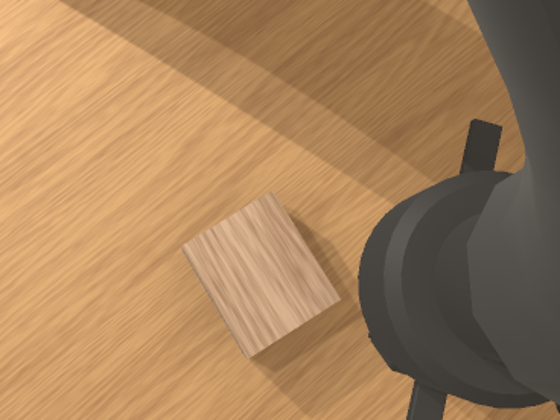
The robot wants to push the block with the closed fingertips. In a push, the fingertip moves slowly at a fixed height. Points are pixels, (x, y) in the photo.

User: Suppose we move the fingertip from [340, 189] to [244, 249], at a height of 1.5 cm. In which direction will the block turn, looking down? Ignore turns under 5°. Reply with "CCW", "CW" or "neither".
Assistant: CCW
